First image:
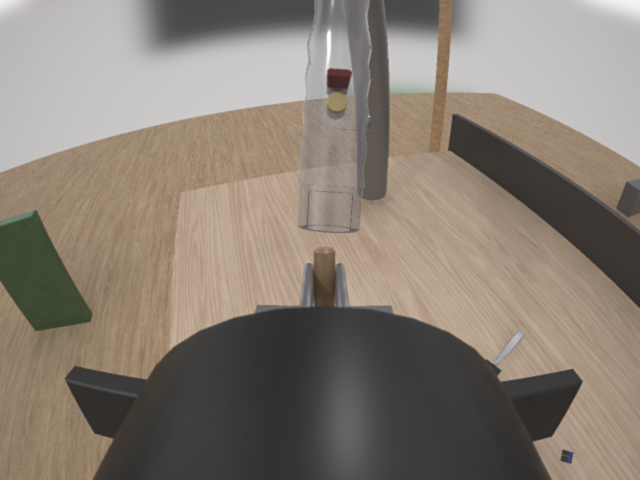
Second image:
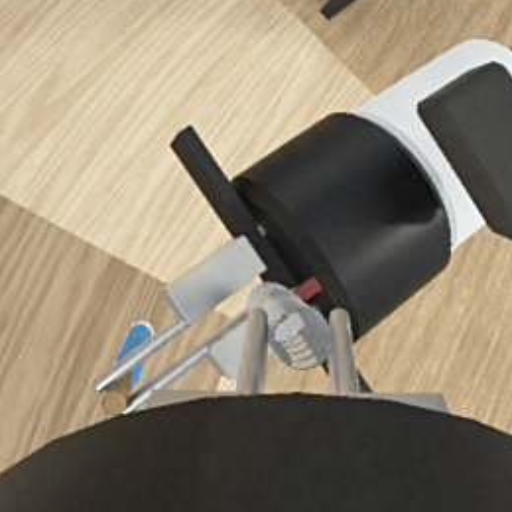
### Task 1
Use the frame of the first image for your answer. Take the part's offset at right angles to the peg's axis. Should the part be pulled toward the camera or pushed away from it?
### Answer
pushed
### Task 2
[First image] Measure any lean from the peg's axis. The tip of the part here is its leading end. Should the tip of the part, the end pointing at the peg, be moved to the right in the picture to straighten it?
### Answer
Yes
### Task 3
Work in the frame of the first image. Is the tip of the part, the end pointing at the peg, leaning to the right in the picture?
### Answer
No
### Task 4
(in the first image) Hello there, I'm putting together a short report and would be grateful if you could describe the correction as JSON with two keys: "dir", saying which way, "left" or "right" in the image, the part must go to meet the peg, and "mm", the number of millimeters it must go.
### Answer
{"dir": "left", "mm": 1.0}
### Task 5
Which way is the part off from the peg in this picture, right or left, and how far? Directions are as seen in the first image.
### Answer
Right, 1.0 mm
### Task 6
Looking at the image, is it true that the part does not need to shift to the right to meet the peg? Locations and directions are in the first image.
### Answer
Yes
